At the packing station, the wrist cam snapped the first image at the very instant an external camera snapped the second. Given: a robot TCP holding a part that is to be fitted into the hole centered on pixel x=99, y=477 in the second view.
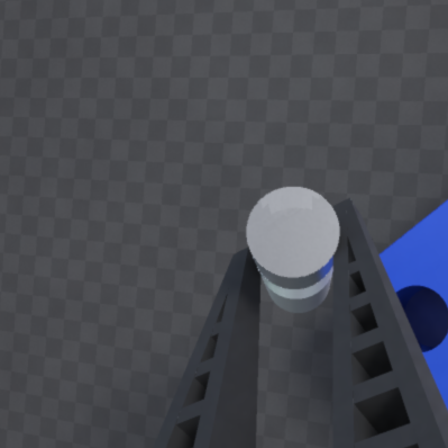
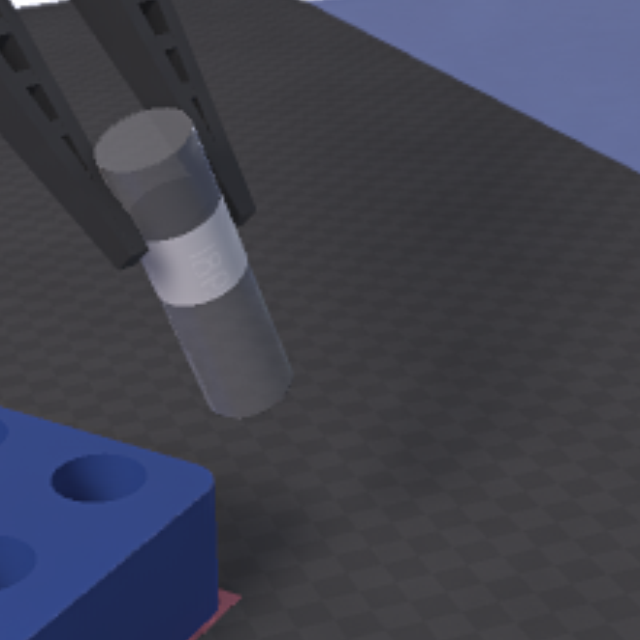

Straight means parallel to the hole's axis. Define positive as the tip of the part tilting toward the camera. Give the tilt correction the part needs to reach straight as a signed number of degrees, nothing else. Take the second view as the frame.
14

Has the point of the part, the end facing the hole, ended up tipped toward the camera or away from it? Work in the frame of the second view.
Away from it

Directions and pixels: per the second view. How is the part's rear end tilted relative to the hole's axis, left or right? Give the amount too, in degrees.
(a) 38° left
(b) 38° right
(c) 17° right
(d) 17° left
d

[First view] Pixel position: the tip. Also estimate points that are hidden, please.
(298, 281)

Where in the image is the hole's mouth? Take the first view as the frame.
(416, 318)

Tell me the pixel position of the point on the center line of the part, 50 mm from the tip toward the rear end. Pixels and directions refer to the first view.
(294, 247)

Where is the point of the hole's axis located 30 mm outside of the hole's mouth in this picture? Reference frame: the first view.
(393, 321)

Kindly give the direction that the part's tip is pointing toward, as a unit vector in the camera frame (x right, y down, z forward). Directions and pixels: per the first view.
[0.00, 0.22, 0.97]

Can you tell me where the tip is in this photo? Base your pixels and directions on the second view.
(250, 388)

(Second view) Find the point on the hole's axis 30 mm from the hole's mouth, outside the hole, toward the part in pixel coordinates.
(89, 355)

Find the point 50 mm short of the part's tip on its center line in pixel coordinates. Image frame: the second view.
(172, 206)

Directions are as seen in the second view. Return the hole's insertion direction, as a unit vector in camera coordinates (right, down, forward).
[0.01, 0.87, 0.50]

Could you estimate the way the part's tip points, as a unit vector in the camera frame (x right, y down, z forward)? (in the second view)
[0.29, 0.67, 0.68]

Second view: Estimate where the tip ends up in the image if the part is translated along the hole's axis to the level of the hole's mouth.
(252, 472)

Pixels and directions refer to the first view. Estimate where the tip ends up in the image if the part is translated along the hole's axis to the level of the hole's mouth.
(321, 283)

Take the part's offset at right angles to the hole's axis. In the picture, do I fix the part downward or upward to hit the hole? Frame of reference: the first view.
Fix it downward in the picture.

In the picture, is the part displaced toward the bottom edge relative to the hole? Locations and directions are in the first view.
No
